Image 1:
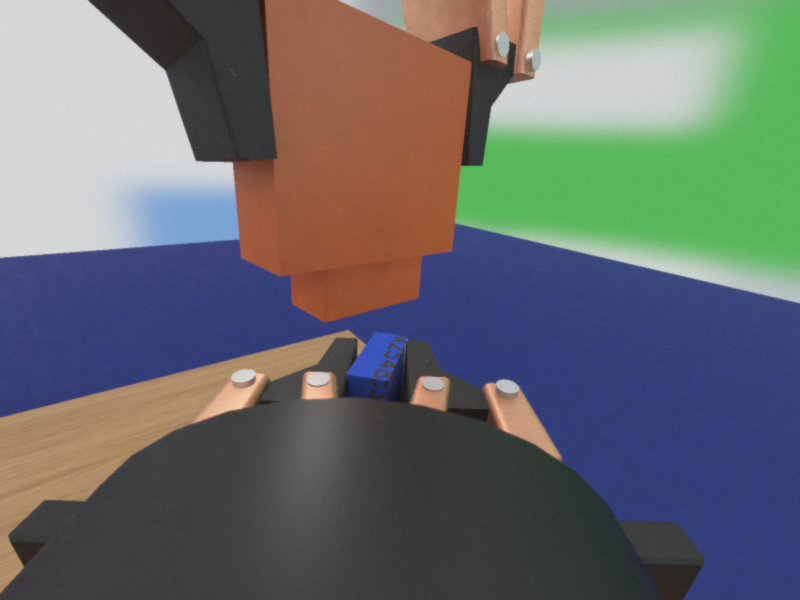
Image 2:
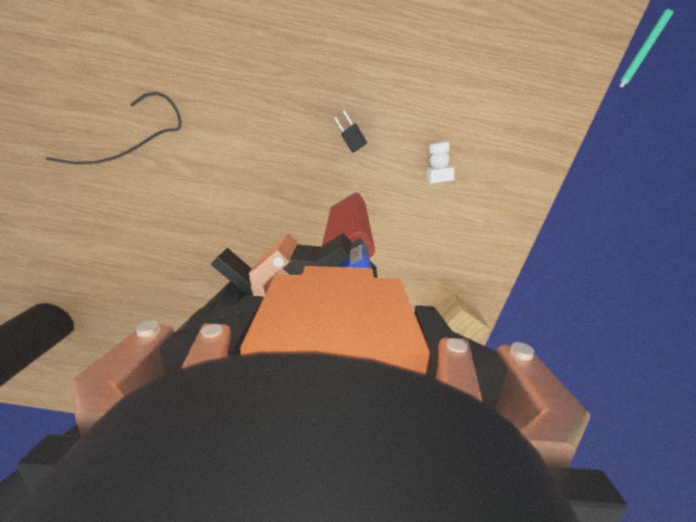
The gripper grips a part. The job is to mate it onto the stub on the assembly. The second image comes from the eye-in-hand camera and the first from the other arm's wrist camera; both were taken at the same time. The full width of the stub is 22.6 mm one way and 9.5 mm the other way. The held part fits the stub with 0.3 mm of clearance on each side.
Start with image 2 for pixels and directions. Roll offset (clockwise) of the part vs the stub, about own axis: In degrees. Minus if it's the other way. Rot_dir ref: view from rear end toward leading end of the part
+34
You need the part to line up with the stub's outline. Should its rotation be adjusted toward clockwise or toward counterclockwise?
It should be adjusted toward counterclockwise.
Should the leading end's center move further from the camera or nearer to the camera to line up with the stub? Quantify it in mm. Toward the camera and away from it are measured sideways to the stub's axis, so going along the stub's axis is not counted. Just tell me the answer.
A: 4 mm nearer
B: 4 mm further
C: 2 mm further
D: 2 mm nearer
B
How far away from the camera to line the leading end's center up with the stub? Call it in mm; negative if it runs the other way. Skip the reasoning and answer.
+4
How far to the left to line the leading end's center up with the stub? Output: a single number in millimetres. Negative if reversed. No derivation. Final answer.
-4
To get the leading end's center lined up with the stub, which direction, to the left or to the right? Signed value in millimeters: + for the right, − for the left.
+4
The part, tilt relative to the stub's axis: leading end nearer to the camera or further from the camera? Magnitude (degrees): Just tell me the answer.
1° further
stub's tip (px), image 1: [380, 353]
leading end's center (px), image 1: [358, 301]
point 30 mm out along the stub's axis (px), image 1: [385, 229]
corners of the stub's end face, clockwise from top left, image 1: [375, 331], [408, 336], [388, 381], [345, 374]
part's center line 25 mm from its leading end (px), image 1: [361, 188]
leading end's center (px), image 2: [337, 282]
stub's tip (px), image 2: [346, 278]
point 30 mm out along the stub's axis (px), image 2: [345, 315]
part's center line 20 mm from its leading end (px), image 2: [337, 308]
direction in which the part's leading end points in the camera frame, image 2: [-0.02, -0.39, 0.92]
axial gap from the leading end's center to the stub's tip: 13 mm
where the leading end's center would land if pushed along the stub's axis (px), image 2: [339, 269]
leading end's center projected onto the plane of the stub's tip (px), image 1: [358, 350]
